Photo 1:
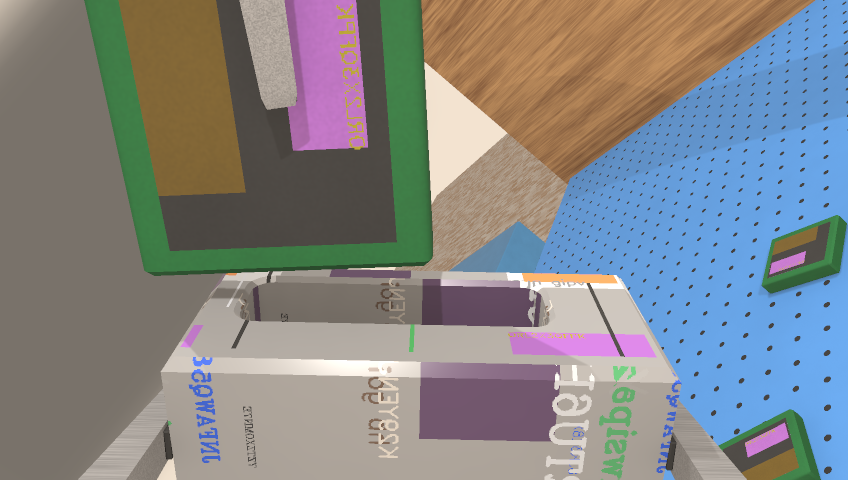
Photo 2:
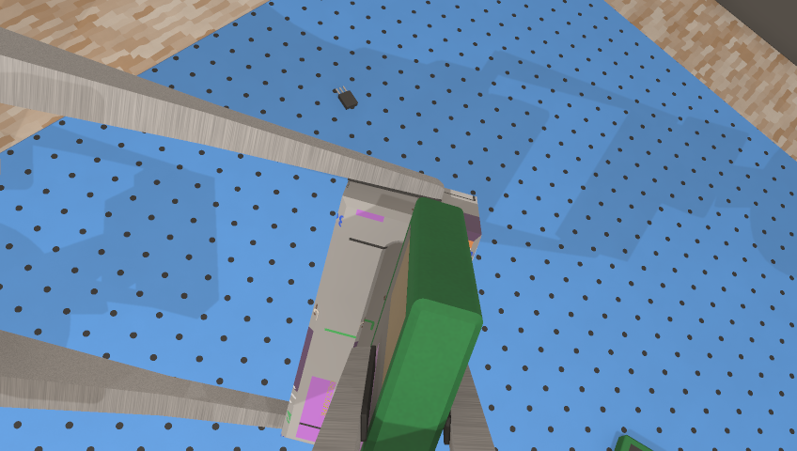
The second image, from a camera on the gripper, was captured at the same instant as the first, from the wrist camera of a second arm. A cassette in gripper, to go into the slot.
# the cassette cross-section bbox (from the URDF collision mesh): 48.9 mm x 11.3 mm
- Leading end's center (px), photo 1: (293, 260)
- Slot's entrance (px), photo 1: (395, 299)
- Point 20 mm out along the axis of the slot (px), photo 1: (396, 192)
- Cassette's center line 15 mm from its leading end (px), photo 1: (282, 178)
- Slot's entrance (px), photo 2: (390, 336)
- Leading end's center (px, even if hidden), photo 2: (411, 292)
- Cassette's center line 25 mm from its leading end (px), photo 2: (409, 344)
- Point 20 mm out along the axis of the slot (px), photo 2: (384, 383)
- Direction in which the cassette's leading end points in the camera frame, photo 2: [0.04, -0.33, 0.94]
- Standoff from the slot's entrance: 6.8 mm
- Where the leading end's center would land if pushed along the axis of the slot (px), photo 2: (412, 279)
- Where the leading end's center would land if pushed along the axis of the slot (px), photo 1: (295, 295)
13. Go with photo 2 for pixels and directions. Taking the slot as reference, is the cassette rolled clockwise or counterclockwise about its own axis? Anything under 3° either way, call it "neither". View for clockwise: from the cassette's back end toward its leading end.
neither
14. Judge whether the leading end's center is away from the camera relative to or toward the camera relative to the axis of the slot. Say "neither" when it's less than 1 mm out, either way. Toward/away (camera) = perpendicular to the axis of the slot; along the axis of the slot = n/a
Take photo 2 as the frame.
Toward
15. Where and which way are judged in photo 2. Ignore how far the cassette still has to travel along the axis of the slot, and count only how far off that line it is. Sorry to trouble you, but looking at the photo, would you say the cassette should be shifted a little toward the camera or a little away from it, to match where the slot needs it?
away
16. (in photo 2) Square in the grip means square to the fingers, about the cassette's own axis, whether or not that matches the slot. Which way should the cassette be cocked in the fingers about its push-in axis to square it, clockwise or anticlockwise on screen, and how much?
anticlockwise, 15.0°
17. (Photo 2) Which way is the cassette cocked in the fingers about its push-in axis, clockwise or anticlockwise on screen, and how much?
clockwise, 15.0°
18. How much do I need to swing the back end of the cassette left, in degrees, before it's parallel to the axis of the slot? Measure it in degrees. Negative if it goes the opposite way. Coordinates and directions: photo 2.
+1.1
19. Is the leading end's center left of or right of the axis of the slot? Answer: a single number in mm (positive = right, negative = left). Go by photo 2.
+3.9
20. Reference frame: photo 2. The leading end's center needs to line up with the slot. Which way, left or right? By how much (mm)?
Left, 3.9 mm
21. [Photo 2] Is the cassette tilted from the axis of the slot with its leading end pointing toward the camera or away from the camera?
Away
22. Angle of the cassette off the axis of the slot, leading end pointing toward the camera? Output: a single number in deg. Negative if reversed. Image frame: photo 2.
-3.9
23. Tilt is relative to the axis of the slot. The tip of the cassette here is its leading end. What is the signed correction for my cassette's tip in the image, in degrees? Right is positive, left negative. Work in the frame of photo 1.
-4.0°
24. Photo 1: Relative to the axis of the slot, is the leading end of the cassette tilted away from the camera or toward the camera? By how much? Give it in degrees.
Toward, 0.9°
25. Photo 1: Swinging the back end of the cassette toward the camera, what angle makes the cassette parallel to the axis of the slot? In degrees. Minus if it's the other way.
+0.9
